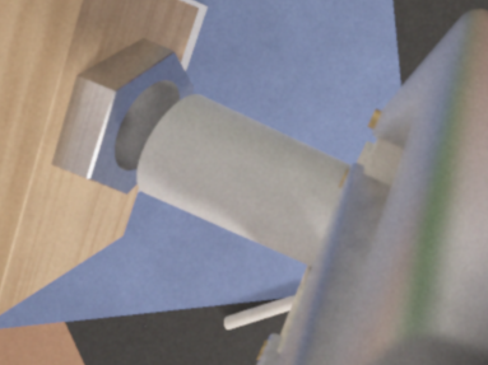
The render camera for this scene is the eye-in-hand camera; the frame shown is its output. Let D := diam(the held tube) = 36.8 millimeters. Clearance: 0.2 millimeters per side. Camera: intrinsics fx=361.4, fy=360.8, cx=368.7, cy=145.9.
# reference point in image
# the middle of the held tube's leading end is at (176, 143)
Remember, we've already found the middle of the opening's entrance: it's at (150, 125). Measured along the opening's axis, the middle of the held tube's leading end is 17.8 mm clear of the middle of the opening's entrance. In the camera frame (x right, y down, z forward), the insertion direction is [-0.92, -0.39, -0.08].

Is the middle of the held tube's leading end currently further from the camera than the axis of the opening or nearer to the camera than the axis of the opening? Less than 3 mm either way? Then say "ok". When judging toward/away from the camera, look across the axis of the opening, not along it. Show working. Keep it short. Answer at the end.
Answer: Tip at (176, 143), opening at (150, 125)
Gap along the axis ≈ 17.8 mm
Pushed straight in, it lands at (125, 122)
Its miss has a component of 23.6 px nearer to the camera
Scale that way ≈ 1.45 px/mm
Offset = 23.6 / 1.45 = 16.3 mm
Final answer: nearer
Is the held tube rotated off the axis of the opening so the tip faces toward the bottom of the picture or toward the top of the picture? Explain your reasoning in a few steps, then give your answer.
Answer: Tip at (176, 143)
50 mm back along its center line: (310, 204)
If it were straight, that would be at (313, 199)
The difference has a component of 6.0 px toward the bottom of the picture
At about 2.93 px/mm, that's 6.0 / 2.93 = 2.0 mm
Its rear end leans asin(2.0 / 50) = 2° that way, so its tip points toward the top of the picture
Final answer: up
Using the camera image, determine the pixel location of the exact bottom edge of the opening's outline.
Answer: (126, 170)
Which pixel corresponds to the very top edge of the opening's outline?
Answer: (173, 82)
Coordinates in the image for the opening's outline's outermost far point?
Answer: (169, 133)
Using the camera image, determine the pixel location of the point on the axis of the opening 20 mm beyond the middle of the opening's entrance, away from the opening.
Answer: (200, 146)
